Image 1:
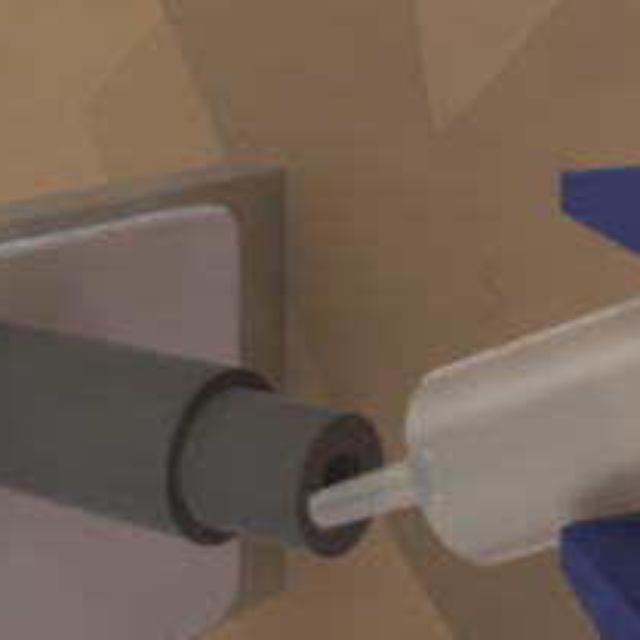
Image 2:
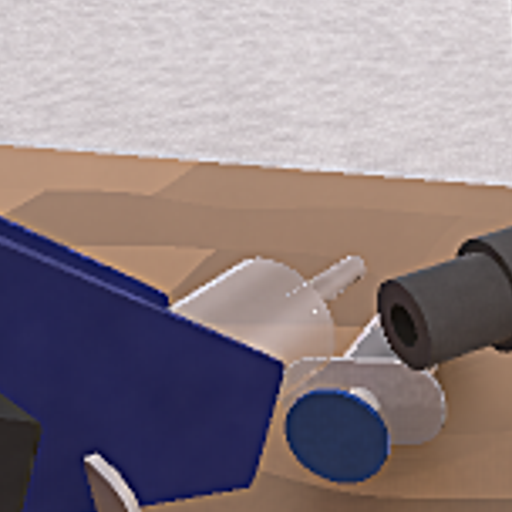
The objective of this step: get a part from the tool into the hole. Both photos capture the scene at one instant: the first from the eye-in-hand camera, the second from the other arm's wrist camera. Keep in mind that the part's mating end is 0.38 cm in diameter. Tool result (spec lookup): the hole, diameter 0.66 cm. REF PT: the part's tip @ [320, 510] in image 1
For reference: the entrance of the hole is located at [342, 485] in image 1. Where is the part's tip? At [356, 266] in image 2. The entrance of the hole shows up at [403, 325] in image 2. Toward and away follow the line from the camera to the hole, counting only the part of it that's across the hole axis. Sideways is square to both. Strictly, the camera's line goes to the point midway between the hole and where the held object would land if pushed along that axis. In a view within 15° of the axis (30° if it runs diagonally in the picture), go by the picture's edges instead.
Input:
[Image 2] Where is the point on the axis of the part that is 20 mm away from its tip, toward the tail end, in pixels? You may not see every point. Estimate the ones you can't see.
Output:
[267, 326]
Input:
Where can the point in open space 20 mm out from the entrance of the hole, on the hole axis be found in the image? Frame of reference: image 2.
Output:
[279, 368]
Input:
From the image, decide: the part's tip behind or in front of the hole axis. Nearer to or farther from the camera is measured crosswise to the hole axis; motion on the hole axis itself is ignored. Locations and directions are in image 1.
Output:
in front
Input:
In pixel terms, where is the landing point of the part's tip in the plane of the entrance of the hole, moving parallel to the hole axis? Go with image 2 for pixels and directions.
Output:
[400, 252]
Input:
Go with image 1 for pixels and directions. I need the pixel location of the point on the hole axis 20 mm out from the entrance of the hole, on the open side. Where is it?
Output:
[513, 527]
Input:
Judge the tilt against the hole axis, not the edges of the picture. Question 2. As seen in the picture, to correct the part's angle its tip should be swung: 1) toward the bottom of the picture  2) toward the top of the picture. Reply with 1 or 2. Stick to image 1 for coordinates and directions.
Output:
2
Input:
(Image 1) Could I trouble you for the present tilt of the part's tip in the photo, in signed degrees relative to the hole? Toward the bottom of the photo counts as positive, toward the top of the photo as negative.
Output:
+23°
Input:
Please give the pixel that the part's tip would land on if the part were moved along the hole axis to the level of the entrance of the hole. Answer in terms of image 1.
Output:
[261, 495]
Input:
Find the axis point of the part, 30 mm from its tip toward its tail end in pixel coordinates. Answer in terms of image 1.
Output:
[590, 425]
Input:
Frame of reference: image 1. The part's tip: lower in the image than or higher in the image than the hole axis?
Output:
lower
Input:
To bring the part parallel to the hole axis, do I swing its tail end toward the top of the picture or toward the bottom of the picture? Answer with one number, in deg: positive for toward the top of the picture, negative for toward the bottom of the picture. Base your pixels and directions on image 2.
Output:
12
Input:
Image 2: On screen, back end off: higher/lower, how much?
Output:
Lower, 12°
